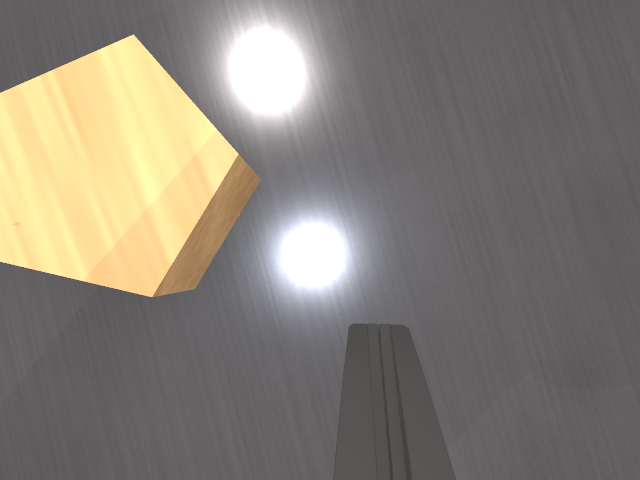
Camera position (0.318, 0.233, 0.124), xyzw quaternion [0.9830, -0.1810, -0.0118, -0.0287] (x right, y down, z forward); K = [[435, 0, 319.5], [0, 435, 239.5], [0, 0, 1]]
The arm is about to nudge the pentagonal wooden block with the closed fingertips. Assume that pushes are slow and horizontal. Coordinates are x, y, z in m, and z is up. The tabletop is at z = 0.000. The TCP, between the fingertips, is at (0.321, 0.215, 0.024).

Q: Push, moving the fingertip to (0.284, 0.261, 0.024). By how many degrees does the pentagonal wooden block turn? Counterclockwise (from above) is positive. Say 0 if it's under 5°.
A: 0

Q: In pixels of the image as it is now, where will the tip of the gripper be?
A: (156, 201)

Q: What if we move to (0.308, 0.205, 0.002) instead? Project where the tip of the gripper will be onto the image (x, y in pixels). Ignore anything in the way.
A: (337, 366)

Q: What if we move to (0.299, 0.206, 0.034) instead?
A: (296, 418)

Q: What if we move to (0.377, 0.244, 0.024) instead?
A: (559, 121)

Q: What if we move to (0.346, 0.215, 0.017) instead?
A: (468, 290)
